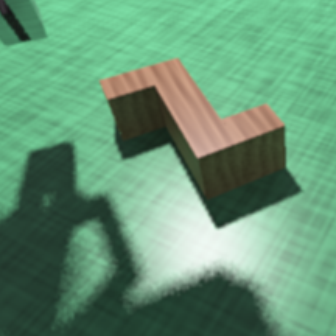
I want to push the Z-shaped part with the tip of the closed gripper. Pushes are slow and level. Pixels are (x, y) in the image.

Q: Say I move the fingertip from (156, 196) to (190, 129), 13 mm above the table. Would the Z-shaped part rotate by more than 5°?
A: Yes
